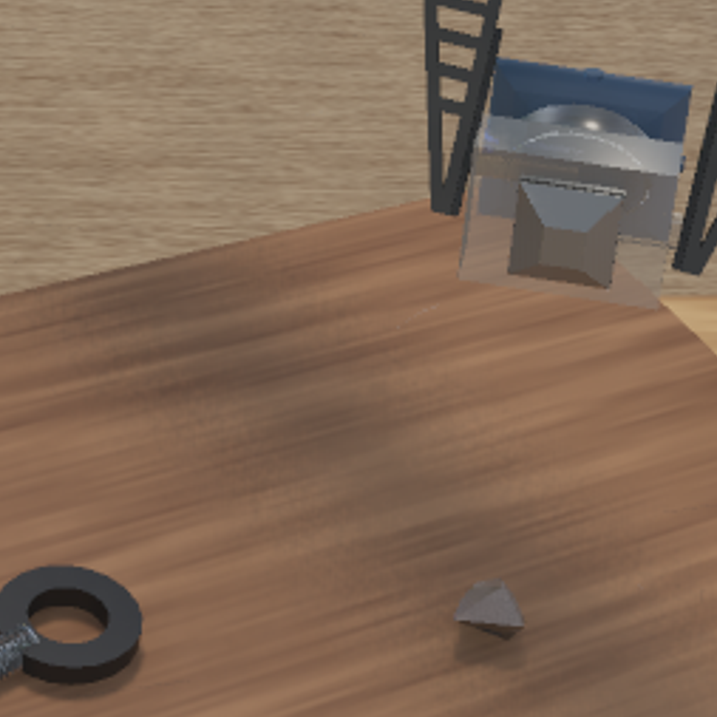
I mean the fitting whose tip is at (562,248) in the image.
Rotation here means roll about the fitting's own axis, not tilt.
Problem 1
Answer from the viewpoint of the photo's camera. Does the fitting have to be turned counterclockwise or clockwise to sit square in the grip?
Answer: clockwise

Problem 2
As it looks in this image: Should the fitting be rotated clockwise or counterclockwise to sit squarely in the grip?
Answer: clockwise

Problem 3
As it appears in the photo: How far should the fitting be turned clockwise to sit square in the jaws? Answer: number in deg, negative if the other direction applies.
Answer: 5.6
